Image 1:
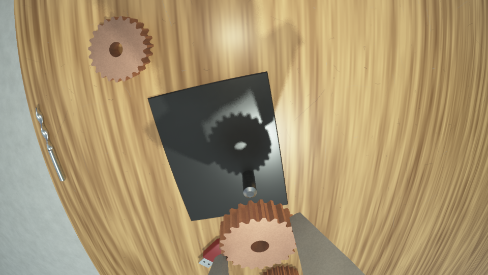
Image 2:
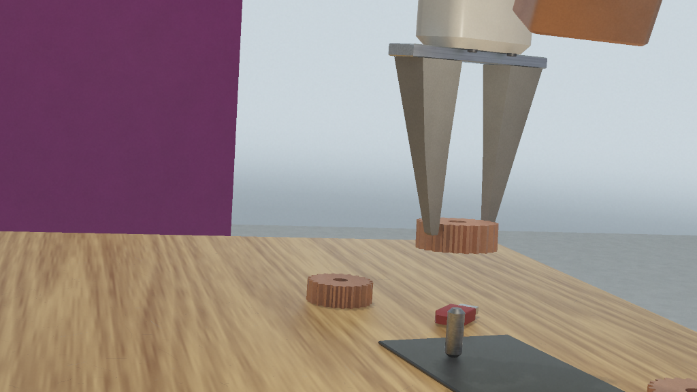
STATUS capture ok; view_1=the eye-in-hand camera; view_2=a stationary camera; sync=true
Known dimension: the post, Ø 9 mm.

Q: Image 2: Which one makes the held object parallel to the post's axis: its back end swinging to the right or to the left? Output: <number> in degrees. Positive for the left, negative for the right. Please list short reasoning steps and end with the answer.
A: Leading end at (456, 248)
10 mm back along its center line: (457, 229)
If it were straight, that would be at (457, 229)
The difference has a component of 0.5 px to the left
At about 1.96 px/mm, that's 0.5 / 1.96 = 0.3 mm
Its back end leans asin(0.3 / 10) = 2° that way, so its leading end points to the right
Final answer: -2
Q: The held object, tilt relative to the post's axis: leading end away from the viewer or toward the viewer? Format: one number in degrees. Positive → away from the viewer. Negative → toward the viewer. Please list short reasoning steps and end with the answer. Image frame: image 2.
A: If it were straight, the held object would be seen about 81° from end-on
It's seen about 83° from end-on
Its back end leans 83 - 81 = 2° away from the viewer, so its leading end points toward the viewer
Final answer: -2
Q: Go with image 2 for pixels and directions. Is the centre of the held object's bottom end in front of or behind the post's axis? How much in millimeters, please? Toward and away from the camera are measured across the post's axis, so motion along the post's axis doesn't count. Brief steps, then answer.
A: Image 2: leading end at (456, 248), post at (456, 308)
Image 1: leading end at (257, 228), post at (250, 194)
Let g be the gap along the axis, d the offset away from image 2's camera, and s the offset to the right in image 2
s ≈ -2.6 mm
In image 2 it looks 30.4 mm out along the axis: 0.98 g + 0.22 d = 30.4
In image 1 it looks 19.5 mm out along the axis: 0.58 g + 0.74 d - 0.33 s = 19.5
Solving: g = 30.8 mm, d = 1.1 mm
Final answer: 1.1 mm behind
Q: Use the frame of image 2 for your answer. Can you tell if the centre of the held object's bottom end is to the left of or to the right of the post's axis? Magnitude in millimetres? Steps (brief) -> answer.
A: Leading end at (456, 248), post at (456, 308)
Gap along the axis ≈ 30.9 mm
Pushed straight on, it lands at (451, 307)
Its miss has a component of 5.1 px to the left
Scale that way ≈ 1.95 px/mm
Offset = 5.1 / 1.95 = 2.6 mm
Final answer: 2.6 mm left
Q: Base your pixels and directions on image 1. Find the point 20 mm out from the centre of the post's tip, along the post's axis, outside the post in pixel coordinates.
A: (252, 213)
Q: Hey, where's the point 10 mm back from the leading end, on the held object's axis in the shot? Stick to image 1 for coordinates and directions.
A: (259, 241)
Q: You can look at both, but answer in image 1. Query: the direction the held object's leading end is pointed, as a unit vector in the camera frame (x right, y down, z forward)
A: [-0.05, -0.43, 0.90]
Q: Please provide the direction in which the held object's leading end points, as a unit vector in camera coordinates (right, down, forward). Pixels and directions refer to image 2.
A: [-0.04, 1.00, 0.07]
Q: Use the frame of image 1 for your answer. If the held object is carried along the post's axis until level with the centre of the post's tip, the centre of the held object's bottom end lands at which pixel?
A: (253, 196)
